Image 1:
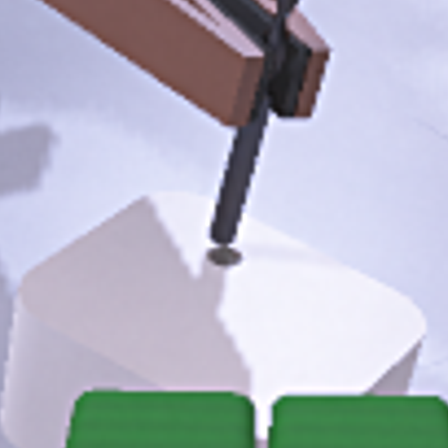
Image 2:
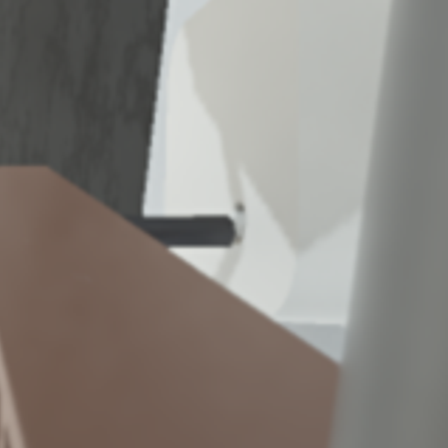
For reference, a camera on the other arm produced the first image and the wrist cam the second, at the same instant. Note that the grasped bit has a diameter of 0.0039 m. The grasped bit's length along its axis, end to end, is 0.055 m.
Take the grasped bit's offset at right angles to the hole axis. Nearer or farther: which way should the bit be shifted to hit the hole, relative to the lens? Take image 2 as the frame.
Farther
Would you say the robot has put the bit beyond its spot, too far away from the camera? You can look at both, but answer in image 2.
No
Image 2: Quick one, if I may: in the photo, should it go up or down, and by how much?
Up, 1.0 mm
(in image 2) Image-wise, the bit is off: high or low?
Low
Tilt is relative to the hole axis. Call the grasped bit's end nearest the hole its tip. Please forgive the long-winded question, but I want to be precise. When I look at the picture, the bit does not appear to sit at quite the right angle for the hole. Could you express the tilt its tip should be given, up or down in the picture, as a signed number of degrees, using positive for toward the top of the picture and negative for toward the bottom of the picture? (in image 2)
-4°
